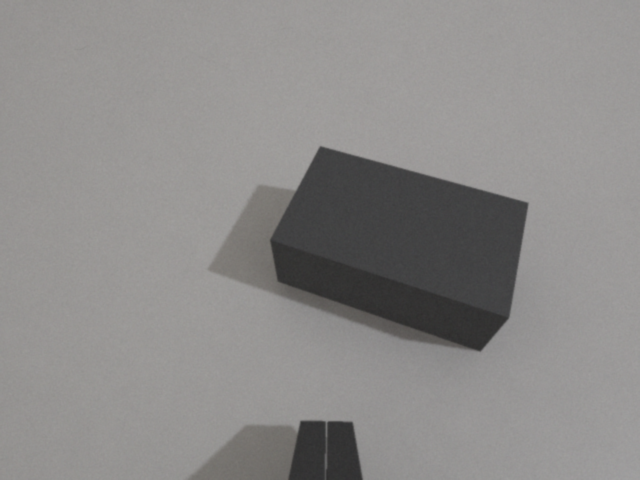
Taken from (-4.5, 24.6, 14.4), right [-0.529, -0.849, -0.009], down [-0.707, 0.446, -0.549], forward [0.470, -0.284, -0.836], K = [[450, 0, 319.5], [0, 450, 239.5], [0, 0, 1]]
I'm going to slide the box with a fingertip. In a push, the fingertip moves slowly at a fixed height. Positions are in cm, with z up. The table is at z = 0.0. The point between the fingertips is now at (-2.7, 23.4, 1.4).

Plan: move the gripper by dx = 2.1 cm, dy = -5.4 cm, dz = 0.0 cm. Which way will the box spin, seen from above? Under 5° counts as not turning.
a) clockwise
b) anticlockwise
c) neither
b
